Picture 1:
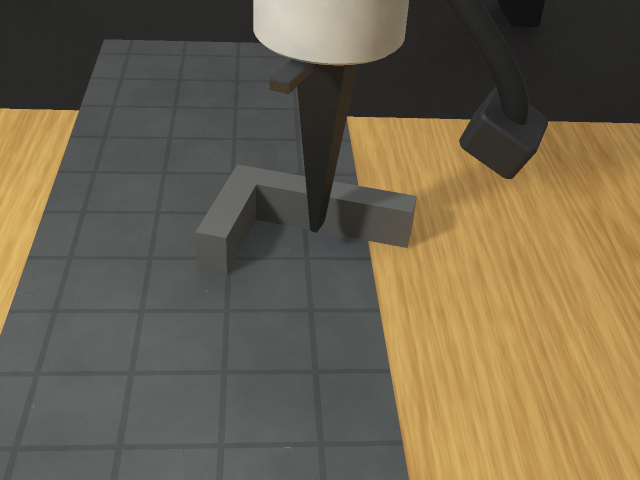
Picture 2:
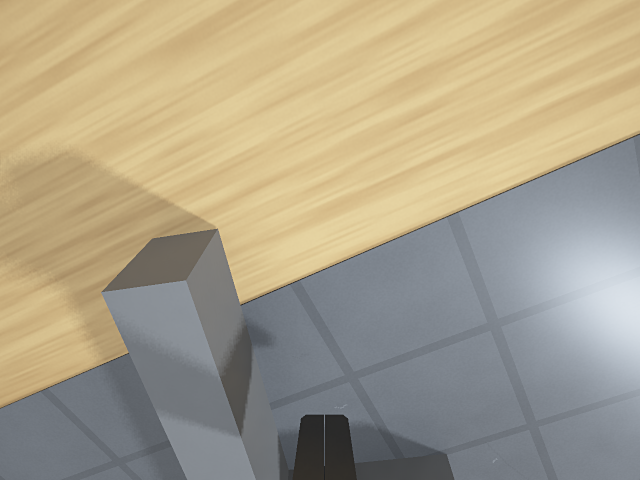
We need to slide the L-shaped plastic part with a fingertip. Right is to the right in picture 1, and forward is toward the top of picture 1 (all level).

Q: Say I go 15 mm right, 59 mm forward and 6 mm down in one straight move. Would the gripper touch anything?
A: Yes.
